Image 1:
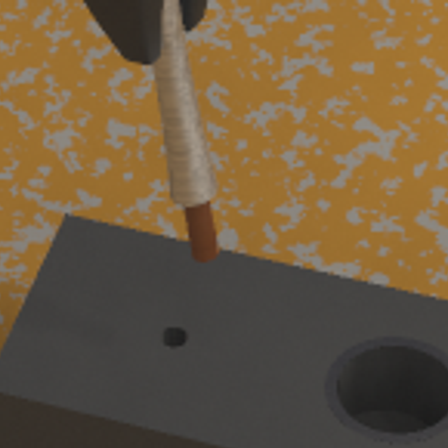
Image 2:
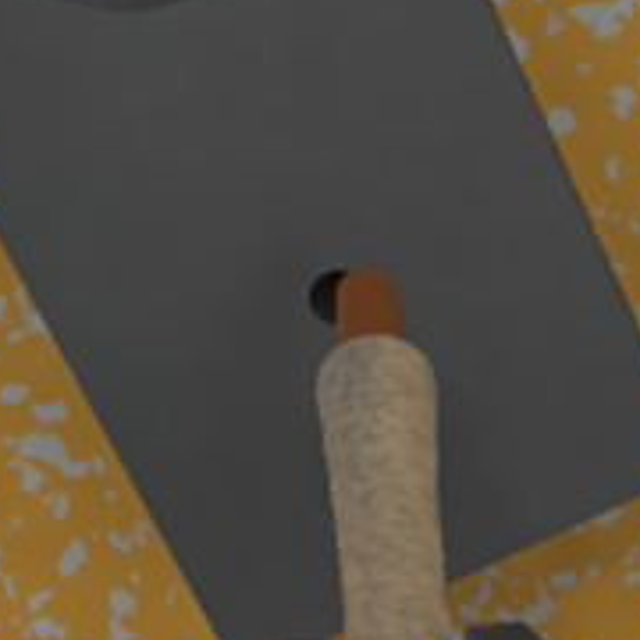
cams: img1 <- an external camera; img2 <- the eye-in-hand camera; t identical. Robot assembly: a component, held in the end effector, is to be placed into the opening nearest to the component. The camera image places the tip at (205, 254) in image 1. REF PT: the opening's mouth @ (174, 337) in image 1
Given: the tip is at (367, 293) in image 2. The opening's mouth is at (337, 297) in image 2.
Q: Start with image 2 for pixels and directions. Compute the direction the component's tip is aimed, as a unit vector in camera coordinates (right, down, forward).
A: [-0.07, -0.54, 0.84]
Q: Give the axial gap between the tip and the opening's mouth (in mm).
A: 22 mm
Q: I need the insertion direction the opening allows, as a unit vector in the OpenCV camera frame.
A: [-0.06, -0.30, 0.95]
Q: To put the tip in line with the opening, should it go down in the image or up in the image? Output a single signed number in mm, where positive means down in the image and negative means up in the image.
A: +6
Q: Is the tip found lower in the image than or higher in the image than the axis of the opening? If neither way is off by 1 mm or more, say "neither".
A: higher
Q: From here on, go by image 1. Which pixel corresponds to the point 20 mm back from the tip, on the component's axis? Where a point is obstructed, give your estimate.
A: (183, 133)
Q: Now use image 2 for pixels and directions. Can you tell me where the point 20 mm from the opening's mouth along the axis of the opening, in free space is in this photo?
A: (343, 379)
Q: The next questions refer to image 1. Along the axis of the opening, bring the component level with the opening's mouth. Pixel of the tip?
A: (197, 363)
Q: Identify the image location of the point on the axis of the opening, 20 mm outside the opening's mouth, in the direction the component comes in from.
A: (180, 238)
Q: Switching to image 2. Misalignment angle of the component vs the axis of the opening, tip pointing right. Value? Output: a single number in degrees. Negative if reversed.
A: -1
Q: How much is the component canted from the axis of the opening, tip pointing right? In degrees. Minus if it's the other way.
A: -1
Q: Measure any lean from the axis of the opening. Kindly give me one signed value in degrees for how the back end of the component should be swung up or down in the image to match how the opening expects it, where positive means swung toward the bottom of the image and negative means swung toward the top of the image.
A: -15°
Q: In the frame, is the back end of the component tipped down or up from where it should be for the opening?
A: down
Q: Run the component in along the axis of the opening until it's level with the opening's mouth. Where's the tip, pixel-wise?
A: (357, 214)
